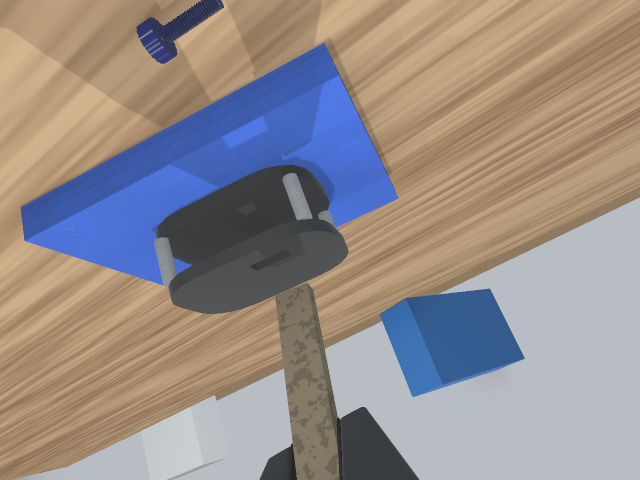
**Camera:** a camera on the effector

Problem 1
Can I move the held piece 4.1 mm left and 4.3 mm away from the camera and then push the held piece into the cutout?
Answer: Not yet. That move goes the wrong way. Tilt the held piece's rear end 8° right and 23° away from the camera, pivoting on its leading end. Move the held piece 4.1 mm left and 4.3 mm towards the camera. Then slide it straight in.
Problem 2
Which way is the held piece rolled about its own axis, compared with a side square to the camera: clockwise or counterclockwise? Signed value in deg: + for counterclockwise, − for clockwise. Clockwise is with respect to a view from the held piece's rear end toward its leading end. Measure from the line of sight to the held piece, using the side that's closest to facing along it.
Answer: 21
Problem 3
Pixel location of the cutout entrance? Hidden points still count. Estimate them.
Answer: (270, 260)
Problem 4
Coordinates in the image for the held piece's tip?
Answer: (294, 292)
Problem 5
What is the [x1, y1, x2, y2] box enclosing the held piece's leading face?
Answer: [274, 281, 313, 303]
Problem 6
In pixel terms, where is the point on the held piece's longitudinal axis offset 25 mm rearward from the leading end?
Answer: (304, 356)
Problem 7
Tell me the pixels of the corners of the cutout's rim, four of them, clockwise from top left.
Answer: (248, 266), (285, 249), (292, 254), (257, 271)
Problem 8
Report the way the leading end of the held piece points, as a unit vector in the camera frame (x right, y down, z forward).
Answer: [-0.16, -0.68, 0.71]
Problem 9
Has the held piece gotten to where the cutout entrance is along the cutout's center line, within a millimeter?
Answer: No
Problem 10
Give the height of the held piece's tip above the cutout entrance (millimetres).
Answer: 11.9
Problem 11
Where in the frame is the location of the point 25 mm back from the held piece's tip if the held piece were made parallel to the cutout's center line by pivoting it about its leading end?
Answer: (318, 364)
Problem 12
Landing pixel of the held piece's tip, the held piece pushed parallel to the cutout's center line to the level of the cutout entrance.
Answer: (283, 261)
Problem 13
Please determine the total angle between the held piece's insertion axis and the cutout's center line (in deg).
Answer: 24
